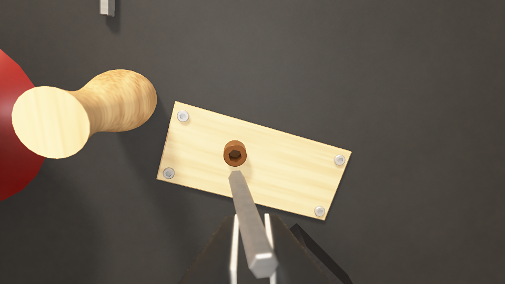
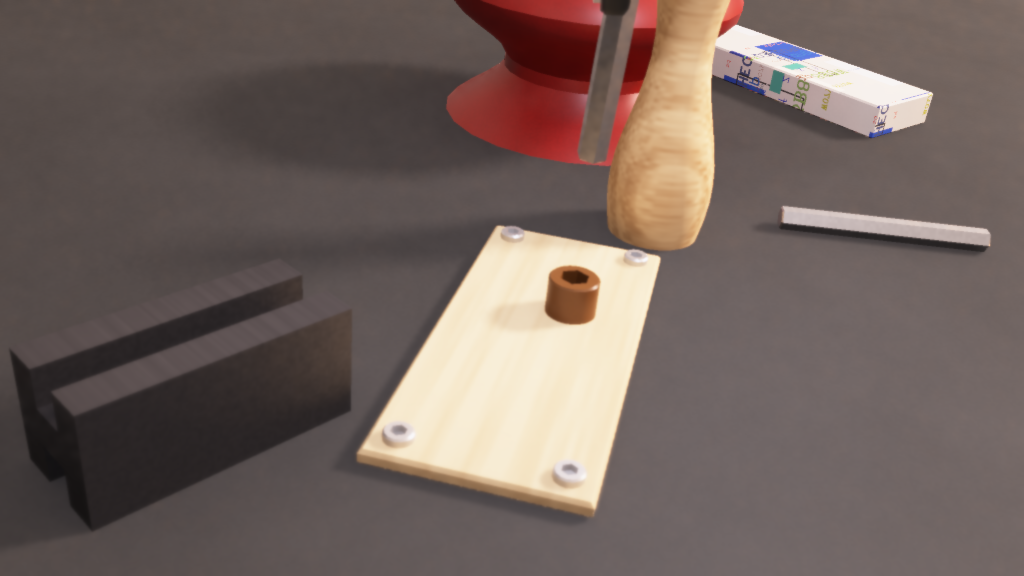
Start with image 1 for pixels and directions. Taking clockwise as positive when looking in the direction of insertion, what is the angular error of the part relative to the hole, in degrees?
-18.1°

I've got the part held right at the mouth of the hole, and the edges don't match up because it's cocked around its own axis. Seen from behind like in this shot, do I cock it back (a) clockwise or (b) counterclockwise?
a

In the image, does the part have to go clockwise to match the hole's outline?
Yes.

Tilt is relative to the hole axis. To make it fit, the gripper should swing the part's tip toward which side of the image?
Right

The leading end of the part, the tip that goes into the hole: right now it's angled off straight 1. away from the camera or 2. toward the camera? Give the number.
1
